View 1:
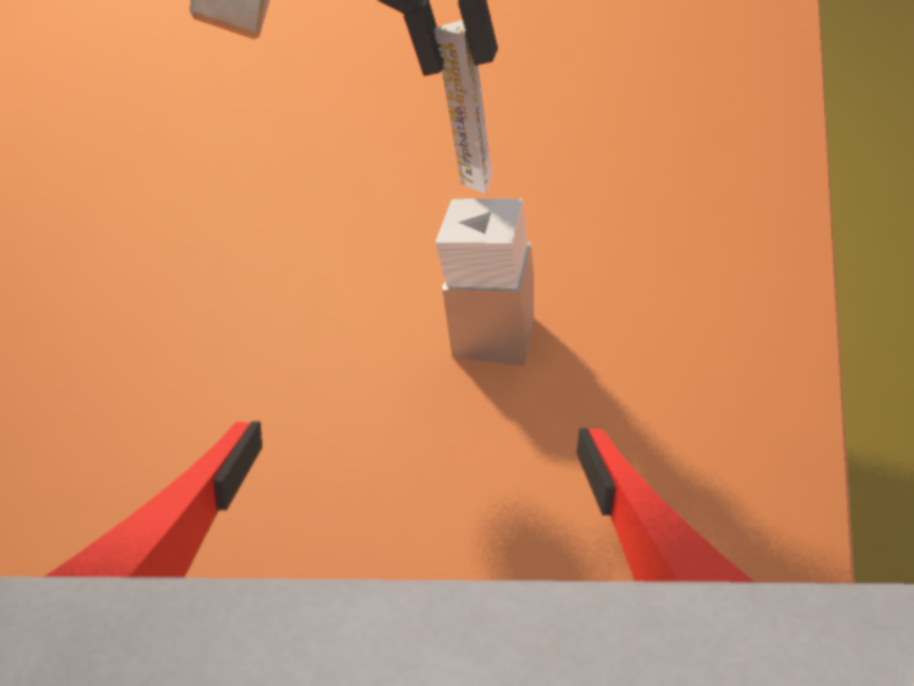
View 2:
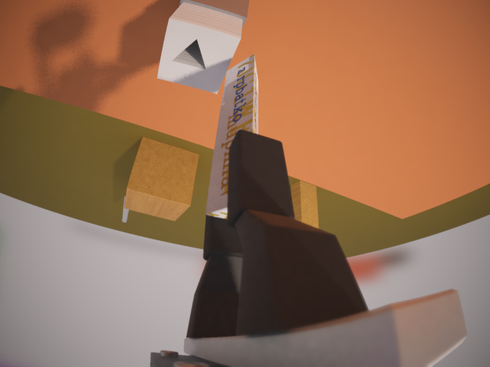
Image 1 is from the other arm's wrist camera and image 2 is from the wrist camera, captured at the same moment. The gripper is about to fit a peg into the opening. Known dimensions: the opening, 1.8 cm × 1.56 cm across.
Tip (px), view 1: [479, 184]
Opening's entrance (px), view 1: [478, 222]
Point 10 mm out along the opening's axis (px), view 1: [475, 204]
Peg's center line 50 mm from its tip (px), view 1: [465, 85]
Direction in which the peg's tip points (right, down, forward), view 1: [0.14, 0.66, 0.74]
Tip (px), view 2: [246, 68]
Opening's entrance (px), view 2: [191, 56]
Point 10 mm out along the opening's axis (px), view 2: [187, 67]
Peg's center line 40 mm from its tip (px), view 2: [242, 127]
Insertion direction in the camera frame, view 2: [0.03, -0.86, 0.51]
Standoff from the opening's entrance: 3 mm
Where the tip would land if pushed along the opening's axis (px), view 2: [246, 65]
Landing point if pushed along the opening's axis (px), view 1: [480, 189]
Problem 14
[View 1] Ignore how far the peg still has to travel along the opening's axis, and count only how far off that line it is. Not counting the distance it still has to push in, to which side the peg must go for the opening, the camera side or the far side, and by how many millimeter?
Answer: To the camera side, 27 mm.
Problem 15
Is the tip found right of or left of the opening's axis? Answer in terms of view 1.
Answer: Right
